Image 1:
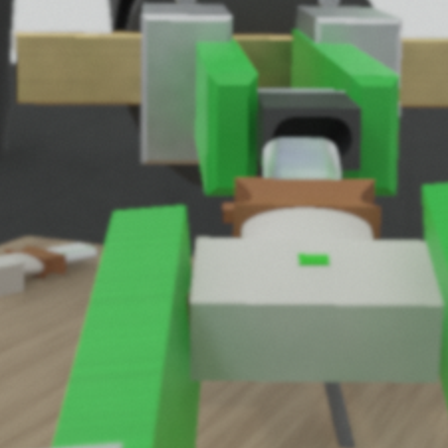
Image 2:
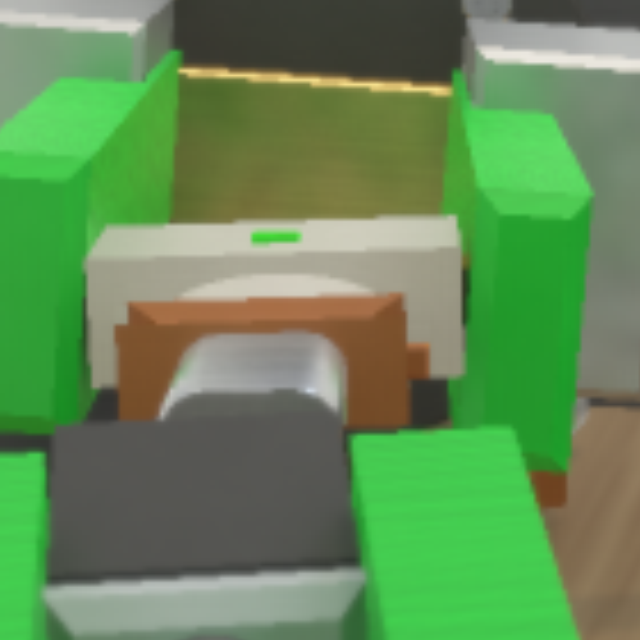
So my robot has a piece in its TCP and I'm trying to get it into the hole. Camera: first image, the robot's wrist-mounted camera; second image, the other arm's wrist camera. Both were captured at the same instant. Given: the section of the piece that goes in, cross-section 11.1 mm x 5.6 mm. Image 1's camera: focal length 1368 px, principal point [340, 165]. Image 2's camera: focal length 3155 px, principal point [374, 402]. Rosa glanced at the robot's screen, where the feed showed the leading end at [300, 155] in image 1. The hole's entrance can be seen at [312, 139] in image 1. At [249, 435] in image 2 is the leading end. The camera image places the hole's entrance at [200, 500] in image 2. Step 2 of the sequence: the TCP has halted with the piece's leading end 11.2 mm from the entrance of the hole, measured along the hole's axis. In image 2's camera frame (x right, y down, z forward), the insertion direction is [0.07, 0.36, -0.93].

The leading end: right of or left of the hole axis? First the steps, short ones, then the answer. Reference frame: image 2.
Leading end at [249, 435], hole at [200, 500]
Gap along the axis ≈ 11.2 mm
Pushed straight in, it lands at [256, 508]
Its miss has a component of 55.2 px right
Scale that way ≈ 18.13 px/mm
Offset = 55.2 / 18.13 = 3.0 mm
Answer: Right
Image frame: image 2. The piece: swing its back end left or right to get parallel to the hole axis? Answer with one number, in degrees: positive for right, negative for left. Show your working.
Leading end at [249, 435]
50 mm back along its center line: [278, 301]
If it were straight, that would be at [224, 186]
The difference has a component of 45.7 px right
At about 13.56 px/mm, that's 45.7 / 13.56 = 3.4 mm
Its back end leans asin(3.4 / 50) = 4° that way, so its leading end points left
Answer: -4
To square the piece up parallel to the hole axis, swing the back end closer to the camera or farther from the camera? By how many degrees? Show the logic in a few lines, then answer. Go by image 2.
Leading end at [249, 435]
50 mm back along its center line: [278, 301]
If it were straight, that would be at [224, 186]
The difference has a component of 114.9 px farther from the camera
At about 12.91 px/mm, that's 114.9 / 12.91 = 8.9 mm
Its back end leans asin(8.9 / 50) = 10° that way, so its leading end points closer to the camera
Answer: Closer, 10°
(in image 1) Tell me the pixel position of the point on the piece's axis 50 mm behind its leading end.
[312, 303]
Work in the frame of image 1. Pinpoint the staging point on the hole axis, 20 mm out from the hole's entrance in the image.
[328, 161]
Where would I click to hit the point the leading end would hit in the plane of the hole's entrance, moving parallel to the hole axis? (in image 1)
[292, 143]
